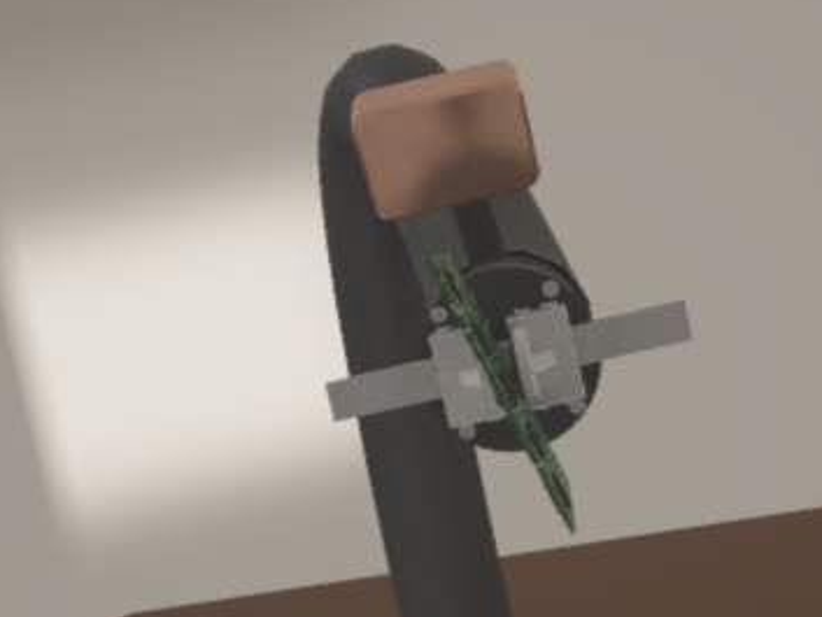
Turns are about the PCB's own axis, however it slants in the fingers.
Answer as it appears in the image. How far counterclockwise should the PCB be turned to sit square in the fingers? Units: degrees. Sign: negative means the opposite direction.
-15
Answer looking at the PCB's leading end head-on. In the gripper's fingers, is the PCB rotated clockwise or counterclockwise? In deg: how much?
Counterclockwise, 15 degrees
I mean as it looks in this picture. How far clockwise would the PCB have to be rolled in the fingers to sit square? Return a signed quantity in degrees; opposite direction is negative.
15
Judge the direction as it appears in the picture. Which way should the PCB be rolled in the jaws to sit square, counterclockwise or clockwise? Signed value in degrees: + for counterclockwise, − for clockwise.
-15
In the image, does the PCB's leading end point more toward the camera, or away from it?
Toward
